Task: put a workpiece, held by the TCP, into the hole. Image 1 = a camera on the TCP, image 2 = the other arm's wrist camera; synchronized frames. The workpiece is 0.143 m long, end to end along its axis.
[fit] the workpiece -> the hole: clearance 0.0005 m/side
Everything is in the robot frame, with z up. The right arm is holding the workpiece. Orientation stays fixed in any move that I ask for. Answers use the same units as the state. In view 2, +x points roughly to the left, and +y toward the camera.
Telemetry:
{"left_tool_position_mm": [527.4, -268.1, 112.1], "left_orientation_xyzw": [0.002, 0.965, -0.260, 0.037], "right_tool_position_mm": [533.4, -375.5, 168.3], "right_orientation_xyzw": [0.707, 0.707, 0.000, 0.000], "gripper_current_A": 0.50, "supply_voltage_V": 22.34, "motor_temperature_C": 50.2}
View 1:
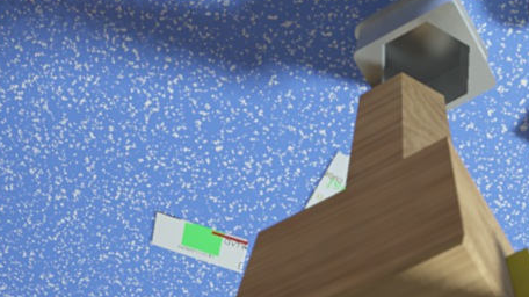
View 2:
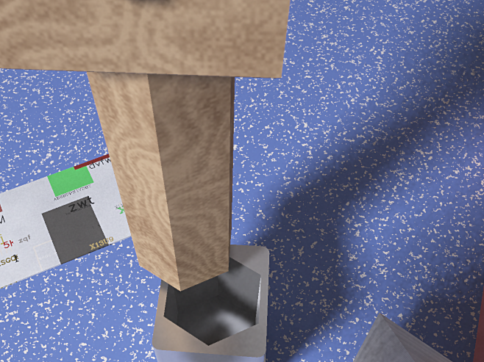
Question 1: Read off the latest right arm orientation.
[0.707, 0.707, 0.000, 0.000]
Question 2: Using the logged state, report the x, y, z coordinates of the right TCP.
[533.4, -375.5, 168.3]
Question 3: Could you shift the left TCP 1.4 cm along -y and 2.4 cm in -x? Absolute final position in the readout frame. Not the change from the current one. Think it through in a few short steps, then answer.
Now at [527.4, -268.1, 112.1]
Move by [-24.0, -14.0, 0.0]
x: 527.4 - 24.0 = 503.4
y: -268.1 - 14.0 = -282.1
z: 112.1 + 0.0 = 112.1
So: [503.4, -282.1, 112.1]
